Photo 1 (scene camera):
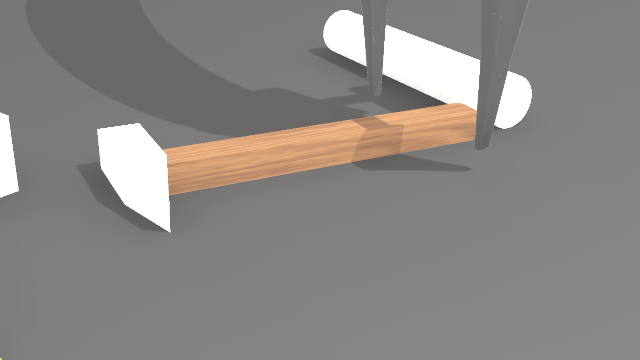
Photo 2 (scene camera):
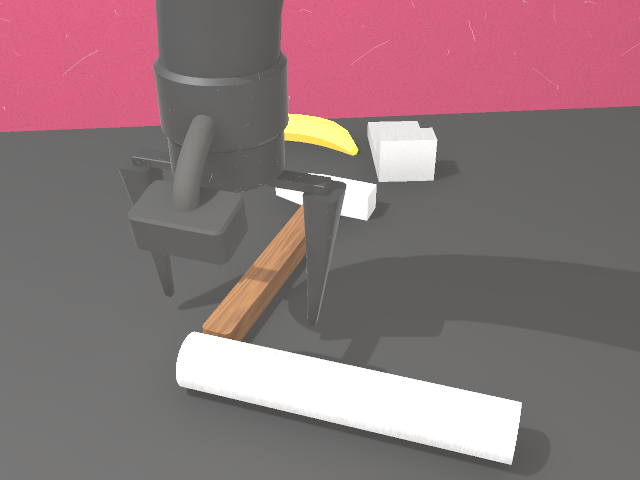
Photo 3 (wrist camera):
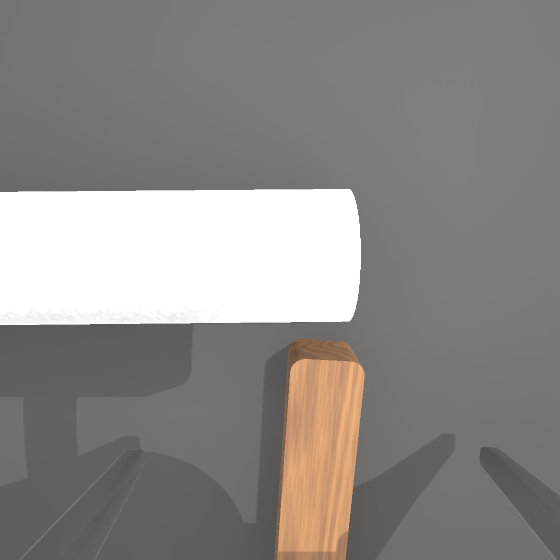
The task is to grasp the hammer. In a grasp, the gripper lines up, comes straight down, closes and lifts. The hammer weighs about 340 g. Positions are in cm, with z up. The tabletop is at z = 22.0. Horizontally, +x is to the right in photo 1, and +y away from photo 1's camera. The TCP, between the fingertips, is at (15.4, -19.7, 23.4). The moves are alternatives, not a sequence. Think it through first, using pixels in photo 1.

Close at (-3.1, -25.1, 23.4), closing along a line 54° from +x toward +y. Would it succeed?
Open fingertips: (12, 178) and (161, 123)
Their height above the table: 1.4 cm
Way in: clear.
The fingers overlap it by 0.9 cm from their tips.
They meet a corner or a slope.
That's too steep for friction to hold.
Answer: No.

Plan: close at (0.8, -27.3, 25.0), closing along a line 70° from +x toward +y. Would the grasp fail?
Open fingertips: (100, 172) and (200, 105)
Their height above the table: 3.0 cm
Way in: clear.
Between the pads: nothing. They close 0.7 cm short of it.
Answer: Yes.

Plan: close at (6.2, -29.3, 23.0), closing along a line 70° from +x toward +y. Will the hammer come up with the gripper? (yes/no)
Open fingertips: (214, 233) and (295, 154)
Their height above the table: 1.0 cm
Way in: a finger hits the hammer at (293, 140).
Answer: no

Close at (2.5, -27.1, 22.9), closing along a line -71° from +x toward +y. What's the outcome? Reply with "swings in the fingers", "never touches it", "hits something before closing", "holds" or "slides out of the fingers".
Open fingertips: (174, 139) and (211, 214)
Their height above the table: 0.9 cm
Way in: clear.
The fingers overlap it by 0.9 cm from their tips.
Width at the pads: 2.1 cm
Once gripped, the pads press on it head-on.
Weight: about 340 g
Center of mass: (163, 165), 1.3 cm horizontally from the middle of where it's gripped
The pads can hold that.
Answer: holds

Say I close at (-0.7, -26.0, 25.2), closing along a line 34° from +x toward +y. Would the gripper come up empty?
Open fingertips: (34, 143) and (216, 107)
Their height above the table: 3.2 cm
Way in: clear.
Between the pads: nothing. They close 0.9 cm short of it.
Answer: Yes.

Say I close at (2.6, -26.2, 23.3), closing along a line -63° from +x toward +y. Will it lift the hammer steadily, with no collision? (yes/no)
Open fingertips: (165, 129) and (230, 196)
Their height above the table: 1.3 cm
Way in: clear.
The fingers overlap it by 0.5 cm from their tips.
Width at the pads: 2.0 cm
Once gripped, the pads press on it head-on.
Weight: about 340 g
Center of mass: (163, 165), 1.7 cm horizontally from the middle of where it's gripped
The pads can hold that.
Answer: yes

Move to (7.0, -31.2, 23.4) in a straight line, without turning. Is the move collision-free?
Path of the gripper's tip: (423, 119) to (274, 200)
Height above the table: 1.4 cm to 1.4 cm
After 9.1 cm, a finger hits the hammer at (287, 129).
Answer: No

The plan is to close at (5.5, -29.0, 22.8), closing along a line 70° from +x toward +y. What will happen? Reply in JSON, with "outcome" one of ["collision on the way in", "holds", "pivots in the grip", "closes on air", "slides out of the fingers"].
Open fingertips: (200, 234) and (283, 155)
Their height above the table: 0.8 cm
Way in: a finger hits the hammer at (281, 136).
Answer: {"outcome": "collision on the way in"}
